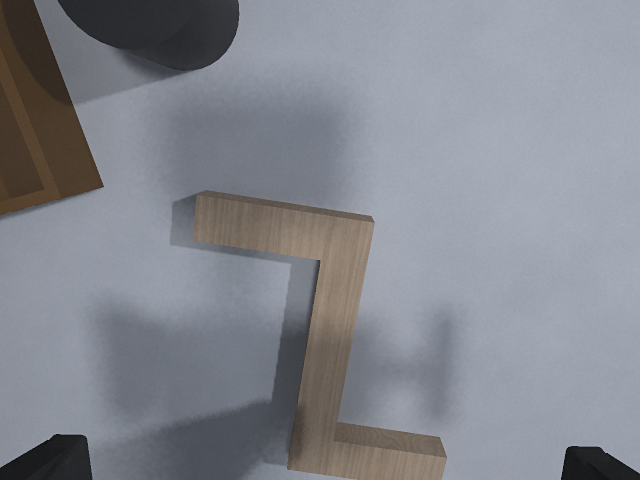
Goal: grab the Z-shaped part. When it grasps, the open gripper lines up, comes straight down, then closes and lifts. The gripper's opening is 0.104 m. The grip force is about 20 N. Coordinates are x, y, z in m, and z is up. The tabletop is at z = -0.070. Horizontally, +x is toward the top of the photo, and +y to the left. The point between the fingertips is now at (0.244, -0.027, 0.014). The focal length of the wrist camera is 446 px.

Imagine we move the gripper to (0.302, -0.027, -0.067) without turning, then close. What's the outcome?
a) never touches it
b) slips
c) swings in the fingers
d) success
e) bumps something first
b

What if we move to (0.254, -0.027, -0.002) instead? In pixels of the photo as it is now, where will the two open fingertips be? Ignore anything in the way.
(121, 389) and (531, 398)

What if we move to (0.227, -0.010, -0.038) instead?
(126, 401) and (427, 408)

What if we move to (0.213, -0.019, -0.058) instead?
(175, 401) and (437, 407)

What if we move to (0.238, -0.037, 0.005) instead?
(154, 461) and (577, 472)

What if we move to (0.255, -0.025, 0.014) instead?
(78, 429) and (556, 440)
